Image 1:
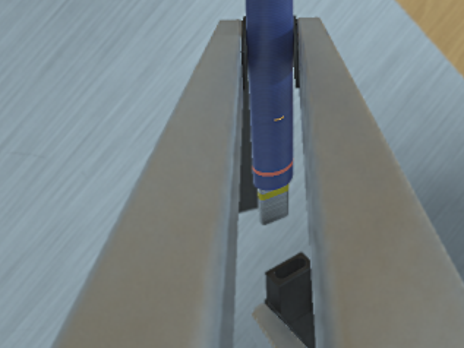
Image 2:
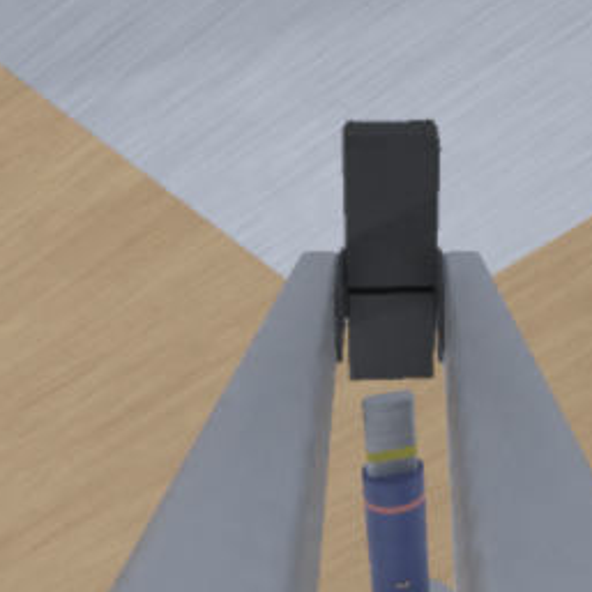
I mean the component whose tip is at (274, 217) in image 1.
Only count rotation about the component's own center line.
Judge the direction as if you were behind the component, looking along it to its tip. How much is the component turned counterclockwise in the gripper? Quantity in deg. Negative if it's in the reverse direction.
26
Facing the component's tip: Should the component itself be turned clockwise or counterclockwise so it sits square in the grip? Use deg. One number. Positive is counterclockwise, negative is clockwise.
26
